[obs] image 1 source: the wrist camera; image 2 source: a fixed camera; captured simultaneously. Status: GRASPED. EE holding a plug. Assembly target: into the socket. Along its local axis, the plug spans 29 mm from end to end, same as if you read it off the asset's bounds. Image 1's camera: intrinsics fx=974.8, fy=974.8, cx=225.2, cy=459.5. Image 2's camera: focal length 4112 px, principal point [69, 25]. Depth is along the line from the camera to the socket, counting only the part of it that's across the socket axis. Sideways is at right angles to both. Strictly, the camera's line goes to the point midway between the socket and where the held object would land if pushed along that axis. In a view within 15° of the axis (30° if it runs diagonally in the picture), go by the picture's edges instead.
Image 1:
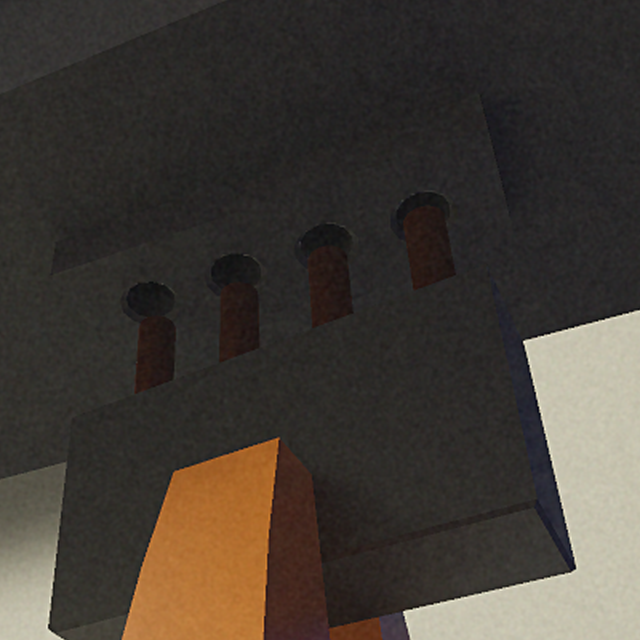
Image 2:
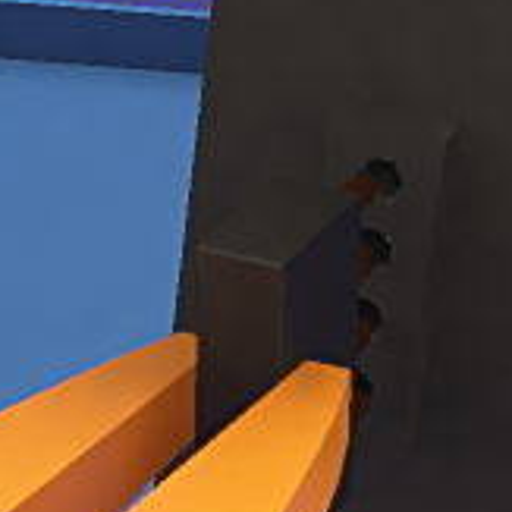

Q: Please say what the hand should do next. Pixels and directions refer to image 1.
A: Twist the plug 6° clockwise, as seen from its tail end. Then push it straight in.
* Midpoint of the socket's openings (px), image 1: [280, 263]
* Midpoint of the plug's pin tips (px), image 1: [282, 278]
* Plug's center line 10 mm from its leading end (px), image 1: [287, 373]
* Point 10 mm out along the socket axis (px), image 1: [284, 352]
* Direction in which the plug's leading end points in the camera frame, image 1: [0.00, -0.82, 0.57]
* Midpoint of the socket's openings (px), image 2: [365, 285]
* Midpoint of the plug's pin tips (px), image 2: [359, 297]
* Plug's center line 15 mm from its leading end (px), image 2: [297, 355]
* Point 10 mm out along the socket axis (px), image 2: [327, 324]
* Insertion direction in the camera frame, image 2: [0.44, -0.34, 0.83]
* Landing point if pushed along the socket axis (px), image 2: [368, 288]
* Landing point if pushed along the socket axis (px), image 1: [281, 259]
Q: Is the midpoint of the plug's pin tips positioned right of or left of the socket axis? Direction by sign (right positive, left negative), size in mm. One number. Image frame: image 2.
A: 0.4
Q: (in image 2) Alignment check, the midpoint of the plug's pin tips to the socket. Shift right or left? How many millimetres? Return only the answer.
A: 0.4 mm left
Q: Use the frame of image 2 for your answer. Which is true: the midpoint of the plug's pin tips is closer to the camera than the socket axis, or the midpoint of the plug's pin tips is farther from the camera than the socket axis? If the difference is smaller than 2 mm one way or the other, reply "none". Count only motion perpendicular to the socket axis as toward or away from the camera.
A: none
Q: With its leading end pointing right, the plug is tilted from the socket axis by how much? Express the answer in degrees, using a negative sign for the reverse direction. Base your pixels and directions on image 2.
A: 1
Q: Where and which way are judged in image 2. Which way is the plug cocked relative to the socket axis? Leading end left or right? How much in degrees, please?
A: 1° right
